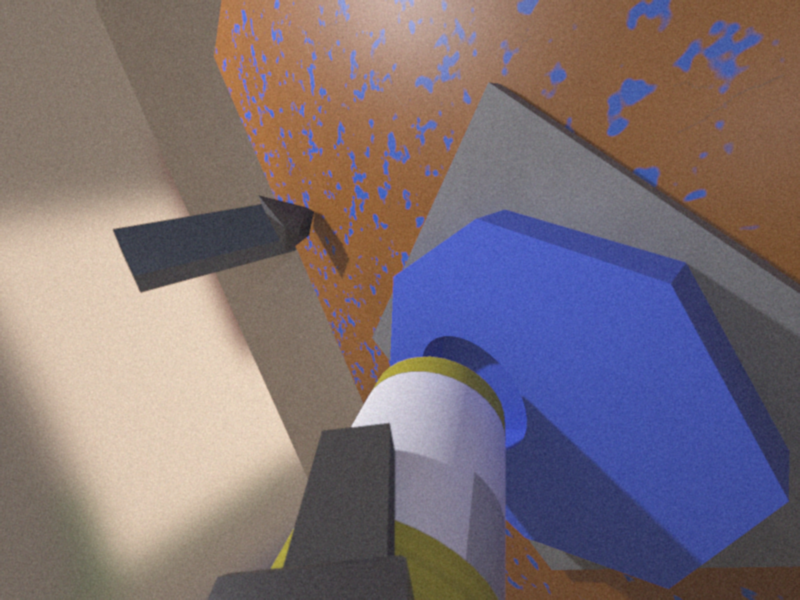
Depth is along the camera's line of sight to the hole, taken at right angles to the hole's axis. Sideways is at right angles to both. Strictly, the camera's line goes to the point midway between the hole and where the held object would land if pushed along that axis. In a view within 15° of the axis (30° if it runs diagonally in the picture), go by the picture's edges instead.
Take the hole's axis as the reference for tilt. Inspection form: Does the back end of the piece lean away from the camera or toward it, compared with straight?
The back end leans 21° toward the camera.
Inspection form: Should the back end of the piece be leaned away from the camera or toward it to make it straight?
The back end should be leaned 21° away from the camera.
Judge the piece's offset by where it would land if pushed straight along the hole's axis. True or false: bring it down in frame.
True
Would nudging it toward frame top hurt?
Yes
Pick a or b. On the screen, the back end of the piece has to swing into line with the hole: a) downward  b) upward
b
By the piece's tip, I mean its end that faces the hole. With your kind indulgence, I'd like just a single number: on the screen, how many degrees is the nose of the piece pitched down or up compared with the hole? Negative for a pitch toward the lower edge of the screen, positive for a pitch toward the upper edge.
+23°
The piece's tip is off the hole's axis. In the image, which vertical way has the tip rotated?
Up
